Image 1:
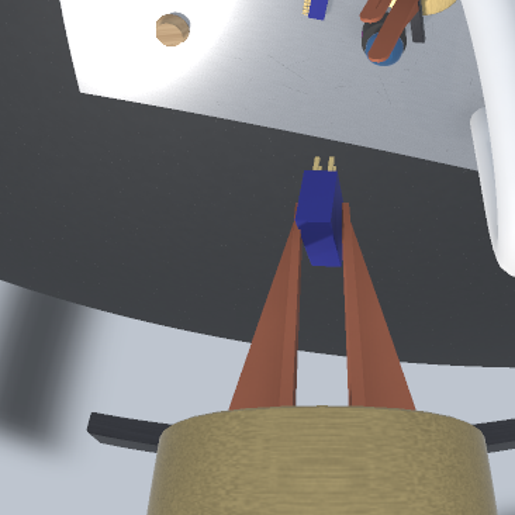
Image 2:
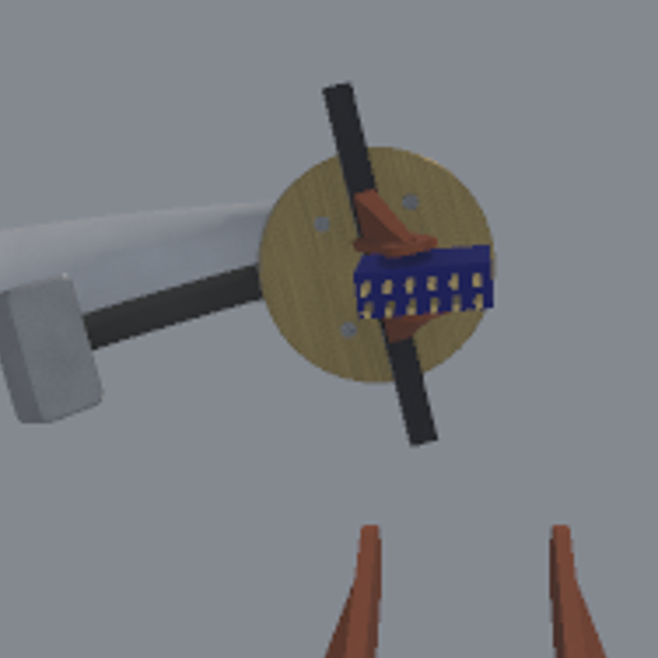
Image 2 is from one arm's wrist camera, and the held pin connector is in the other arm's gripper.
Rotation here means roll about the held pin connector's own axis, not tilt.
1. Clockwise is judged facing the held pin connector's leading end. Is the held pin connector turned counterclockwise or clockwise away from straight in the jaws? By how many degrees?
8° clockwise

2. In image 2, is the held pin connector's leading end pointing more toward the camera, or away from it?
Toward
